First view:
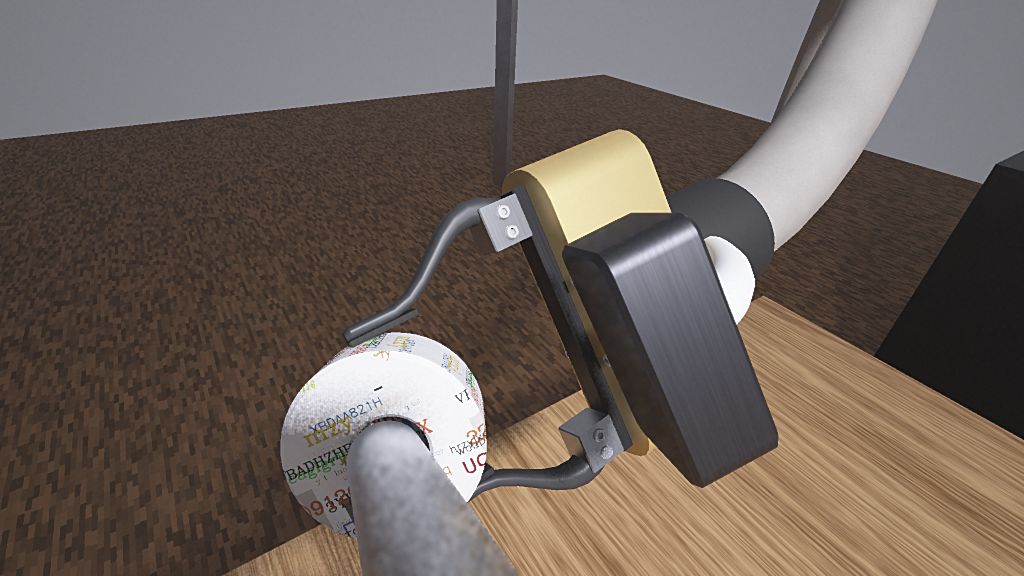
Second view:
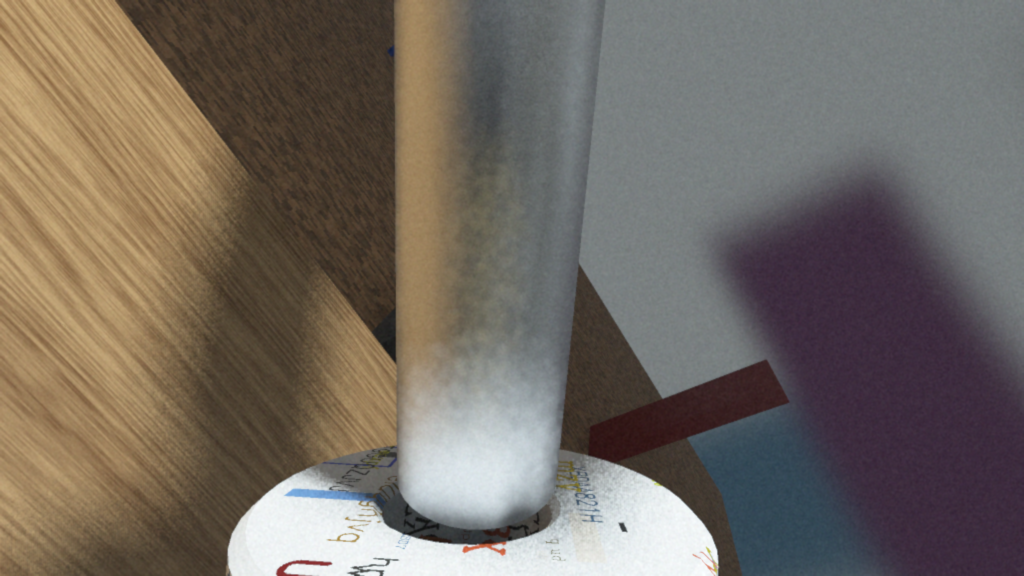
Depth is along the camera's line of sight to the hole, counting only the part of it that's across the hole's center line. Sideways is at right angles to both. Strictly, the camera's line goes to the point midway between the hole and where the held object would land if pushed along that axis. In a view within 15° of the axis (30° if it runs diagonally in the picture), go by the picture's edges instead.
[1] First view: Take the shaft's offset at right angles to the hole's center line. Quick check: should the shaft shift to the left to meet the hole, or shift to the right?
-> It should shift to the right.
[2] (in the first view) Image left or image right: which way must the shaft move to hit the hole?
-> Image right
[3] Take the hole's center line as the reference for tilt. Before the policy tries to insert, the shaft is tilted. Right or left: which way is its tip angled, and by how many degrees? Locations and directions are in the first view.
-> Left, 12 degrees
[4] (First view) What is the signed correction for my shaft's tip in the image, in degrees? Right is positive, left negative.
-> 12°
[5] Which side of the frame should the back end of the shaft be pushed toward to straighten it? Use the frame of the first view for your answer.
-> Left
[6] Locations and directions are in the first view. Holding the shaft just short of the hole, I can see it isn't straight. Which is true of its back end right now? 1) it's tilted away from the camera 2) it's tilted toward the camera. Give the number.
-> 2
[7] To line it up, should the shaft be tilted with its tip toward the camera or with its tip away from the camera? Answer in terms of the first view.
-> Tilt it 14° with its tip toward the camera.
